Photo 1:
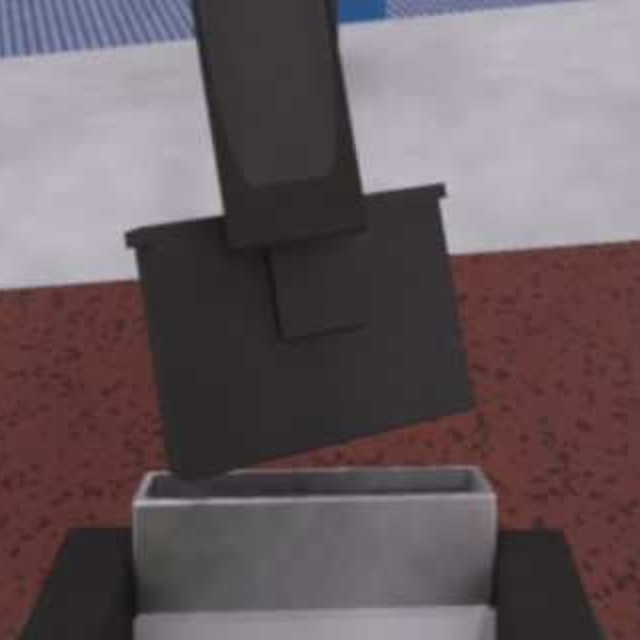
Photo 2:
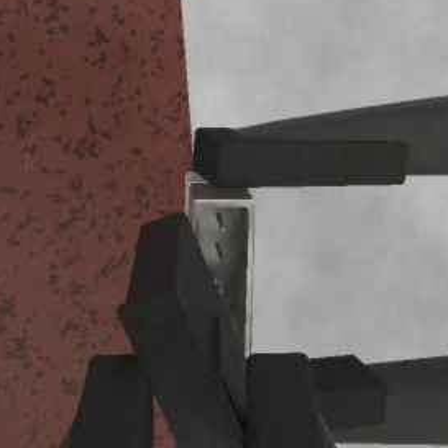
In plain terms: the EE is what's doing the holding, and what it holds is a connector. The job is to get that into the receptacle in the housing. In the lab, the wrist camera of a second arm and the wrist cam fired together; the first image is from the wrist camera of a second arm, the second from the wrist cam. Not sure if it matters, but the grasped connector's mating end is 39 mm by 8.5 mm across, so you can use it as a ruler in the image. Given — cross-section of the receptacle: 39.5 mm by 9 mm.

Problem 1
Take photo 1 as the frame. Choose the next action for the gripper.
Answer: Swing the connector's back end 9° right and 5° towards the camera, pivoting on its leading end. Turn it 22° clockwise, as seen from its back end. Move the connector 1.6 mm left and 4.2 mm towards the camera. Then slide it straight in.
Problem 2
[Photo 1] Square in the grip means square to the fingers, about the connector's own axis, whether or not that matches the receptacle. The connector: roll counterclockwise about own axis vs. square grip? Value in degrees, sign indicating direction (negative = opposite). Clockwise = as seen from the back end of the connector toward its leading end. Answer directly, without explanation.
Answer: 20
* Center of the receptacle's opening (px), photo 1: [314, 482]
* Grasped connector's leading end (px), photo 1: [327, 439]
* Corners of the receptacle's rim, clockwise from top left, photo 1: [153, 474], [471, 468], [484, 491], [143, 498]
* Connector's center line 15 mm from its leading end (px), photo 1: [308, 319]
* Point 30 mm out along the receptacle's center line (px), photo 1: [312, 232]
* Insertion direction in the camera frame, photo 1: [0.01, 1.00, 0.01]
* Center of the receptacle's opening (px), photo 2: [221, 311]
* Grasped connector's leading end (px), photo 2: [201, 310]
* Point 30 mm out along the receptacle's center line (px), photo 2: [242, 389]
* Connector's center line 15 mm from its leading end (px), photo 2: [199, 360]
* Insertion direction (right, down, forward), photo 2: [-0.11, -0.09, 0.99]
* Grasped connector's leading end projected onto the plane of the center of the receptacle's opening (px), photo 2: [199, 302]
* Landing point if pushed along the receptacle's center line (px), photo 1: [327, 471]
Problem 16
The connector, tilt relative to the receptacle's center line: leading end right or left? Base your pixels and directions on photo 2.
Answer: Right
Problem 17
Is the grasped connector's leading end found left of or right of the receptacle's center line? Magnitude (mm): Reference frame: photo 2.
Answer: 3.6 mm left
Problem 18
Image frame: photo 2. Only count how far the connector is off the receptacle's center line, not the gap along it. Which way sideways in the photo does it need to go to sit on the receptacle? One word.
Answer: right
